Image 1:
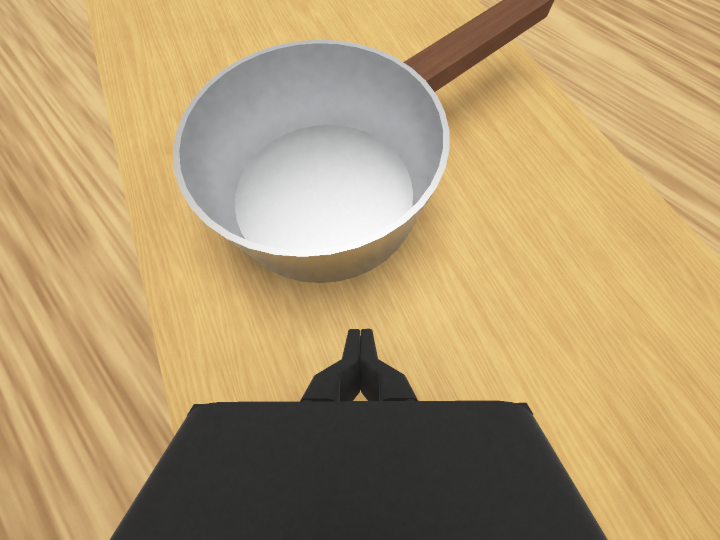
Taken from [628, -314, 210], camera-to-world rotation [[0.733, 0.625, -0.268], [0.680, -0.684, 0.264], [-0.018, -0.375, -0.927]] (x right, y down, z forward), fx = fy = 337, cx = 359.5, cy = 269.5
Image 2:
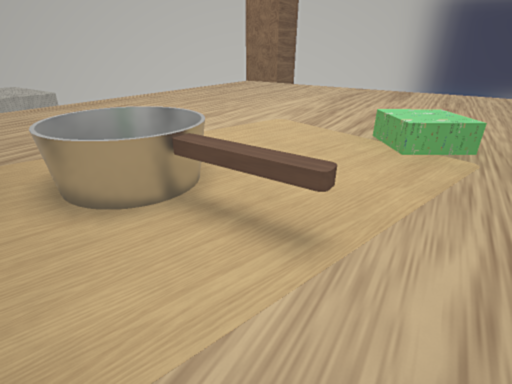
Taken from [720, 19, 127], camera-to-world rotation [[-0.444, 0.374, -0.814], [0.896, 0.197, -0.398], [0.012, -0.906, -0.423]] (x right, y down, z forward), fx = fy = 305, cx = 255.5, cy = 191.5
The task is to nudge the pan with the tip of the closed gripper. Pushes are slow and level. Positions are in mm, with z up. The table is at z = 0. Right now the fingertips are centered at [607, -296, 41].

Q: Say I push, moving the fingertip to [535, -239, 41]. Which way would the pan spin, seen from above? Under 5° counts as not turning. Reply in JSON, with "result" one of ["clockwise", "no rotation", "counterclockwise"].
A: {"result": "no rotation"}
